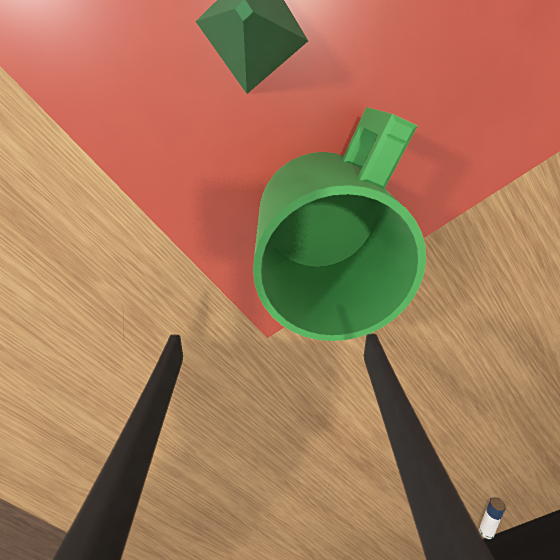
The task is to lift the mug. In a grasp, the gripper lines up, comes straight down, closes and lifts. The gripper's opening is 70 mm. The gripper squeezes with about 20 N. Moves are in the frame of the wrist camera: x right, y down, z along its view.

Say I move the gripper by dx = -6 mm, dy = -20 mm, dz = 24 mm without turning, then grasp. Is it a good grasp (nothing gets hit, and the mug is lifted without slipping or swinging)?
No.

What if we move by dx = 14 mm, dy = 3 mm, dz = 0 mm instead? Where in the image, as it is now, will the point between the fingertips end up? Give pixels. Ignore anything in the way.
(309, 353)

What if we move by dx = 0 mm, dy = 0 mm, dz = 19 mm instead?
(274, 338)

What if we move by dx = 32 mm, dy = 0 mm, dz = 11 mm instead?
(351, 340)

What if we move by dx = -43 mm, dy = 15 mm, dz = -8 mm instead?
(154, 391)

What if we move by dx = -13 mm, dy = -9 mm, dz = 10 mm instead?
(243, 320)

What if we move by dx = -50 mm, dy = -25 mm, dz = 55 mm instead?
(182, 280)

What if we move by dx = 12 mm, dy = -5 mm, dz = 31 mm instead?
(301, 322)

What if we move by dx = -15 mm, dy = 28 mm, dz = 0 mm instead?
(234, 418)
